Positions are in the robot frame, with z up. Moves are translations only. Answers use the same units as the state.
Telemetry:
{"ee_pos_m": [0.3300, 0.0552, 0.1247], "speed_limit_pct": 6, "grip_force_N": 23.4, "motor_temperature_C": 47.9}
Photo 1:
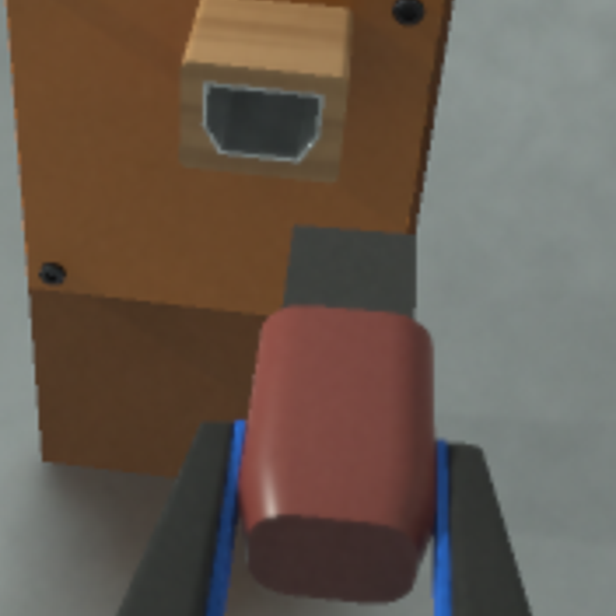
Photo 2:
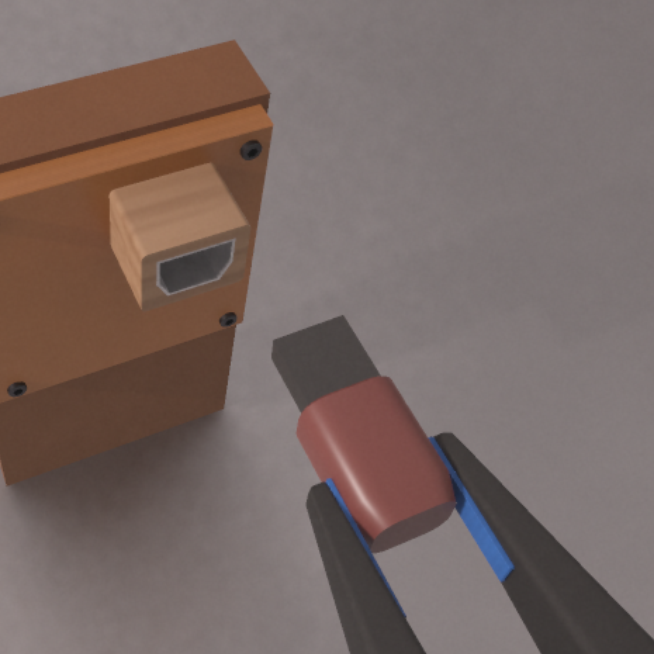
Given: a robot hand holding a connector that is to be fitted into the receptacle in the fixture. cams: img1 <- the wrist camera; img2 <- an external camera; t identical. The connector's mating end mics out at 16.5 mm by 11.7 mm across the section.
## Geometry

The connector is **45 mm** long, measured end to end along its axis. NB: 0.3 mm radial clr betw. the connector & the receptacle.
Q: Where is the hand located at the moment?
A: [0.3300, 0.0552, 0.1247]
